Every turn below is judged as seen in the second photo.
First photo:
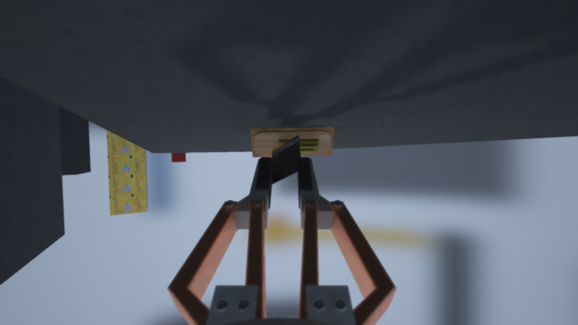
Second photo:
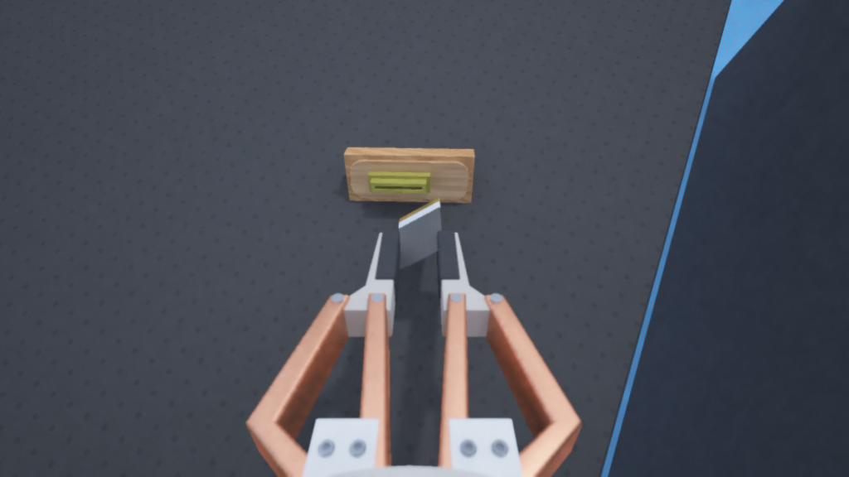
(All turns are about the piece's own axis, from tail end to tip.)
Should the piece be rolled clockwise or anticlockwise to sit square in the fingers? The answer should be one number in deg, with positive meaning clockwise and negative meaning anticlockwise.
32

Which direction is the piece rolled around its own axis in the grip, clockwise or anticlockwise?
Anticlockwise
